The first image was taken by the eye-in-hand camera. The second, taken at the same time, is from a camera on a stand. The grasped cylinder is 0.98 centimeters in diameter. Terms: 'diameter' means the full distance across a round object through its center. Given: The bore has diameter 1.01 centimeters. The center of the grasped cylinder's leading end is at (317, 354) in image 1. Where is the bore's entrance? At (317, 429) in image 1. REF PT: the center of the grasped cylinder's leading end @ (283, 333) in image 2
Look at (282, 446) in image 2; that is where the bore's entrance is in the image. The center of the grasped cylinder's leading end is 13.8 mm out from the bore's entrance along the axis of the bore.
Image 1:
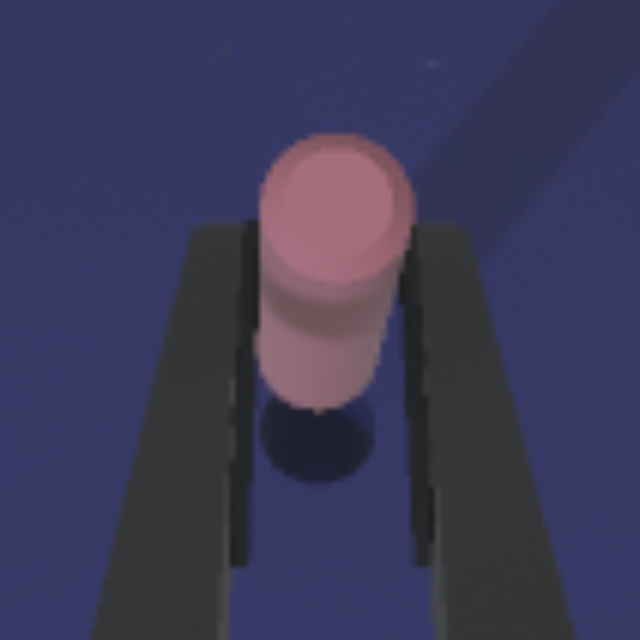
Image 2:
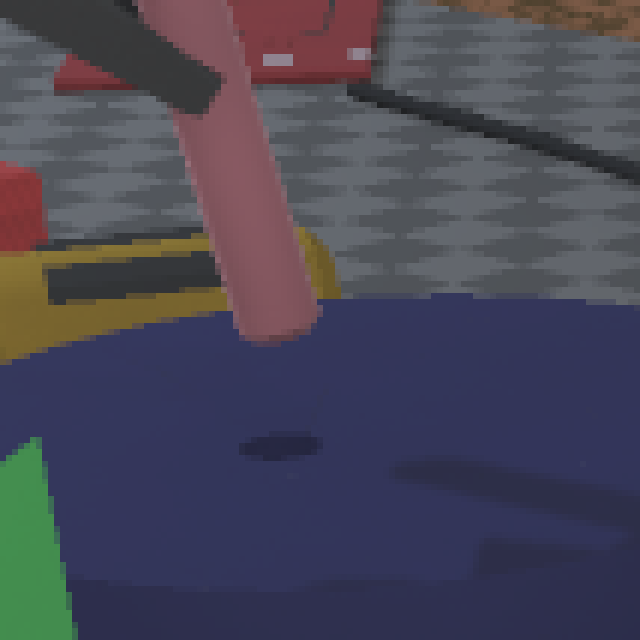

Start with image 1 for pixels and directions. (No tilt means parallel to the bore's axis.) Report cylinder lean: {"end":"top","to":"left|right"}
{"end":"top","to":"right"}
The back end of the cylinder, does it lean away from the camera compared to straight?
No
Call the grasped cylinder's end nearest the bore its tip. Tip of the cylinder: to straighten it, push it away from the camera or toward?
Toward
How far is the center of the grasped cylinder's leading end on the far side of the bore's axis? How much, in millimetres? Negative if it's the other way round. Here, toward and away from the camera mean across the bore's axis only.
1.3
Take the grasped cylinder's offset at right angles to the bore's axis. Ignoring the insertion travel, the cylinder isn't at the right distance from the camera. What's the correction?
Bring it closer to the camera.
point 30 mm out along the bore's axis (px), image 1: (317, 288)
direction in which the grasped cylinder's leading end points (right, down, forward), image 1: [-0.03, 0.22, 0.98]
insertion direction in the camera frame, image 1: [0.00, 0.40, 0.92]
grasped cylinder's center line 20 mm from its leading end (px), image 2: (233, 171)
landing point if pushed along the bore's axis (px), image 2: (293, 445)
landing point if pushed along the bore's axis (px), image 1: (317, 414)
